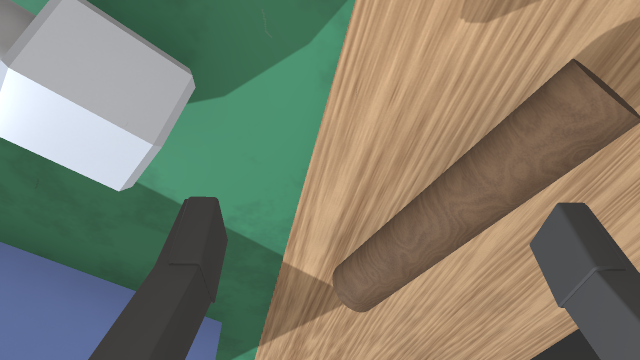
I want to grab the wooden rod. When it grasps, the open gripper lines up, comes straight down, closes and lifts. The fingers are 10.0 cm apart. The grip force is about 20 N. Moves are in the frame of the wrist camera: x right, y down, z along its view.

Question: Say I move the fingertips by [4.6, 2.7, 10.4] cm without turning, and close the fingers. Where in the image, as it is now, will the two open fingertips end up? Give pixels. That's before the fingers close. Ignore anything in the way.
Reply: [346, 247] and [517, 250]

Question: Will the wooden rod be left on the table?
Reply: No.

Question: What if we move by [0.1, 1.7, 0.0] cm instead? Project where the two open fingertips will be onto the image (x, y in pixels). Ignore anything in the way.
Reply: [227, 273] and [545, 277]

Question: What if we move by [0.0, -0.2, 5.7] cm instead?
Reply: [254, 203] and [470, 206]

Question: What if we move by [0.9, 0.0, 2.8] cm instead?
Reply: [265, 212] and [523, 216]

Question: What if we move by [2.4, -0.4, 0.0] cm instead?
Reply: [301, 207] and [618, 212]

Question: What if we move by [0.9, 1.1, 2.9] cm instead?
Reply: [265, 241] and [521, 244]

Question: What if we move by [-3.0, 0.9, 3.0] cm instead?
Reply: [166, 234] and [420, 237]

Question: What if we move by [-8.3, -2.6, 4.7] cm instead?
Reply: [58, 148] and [289, 152]
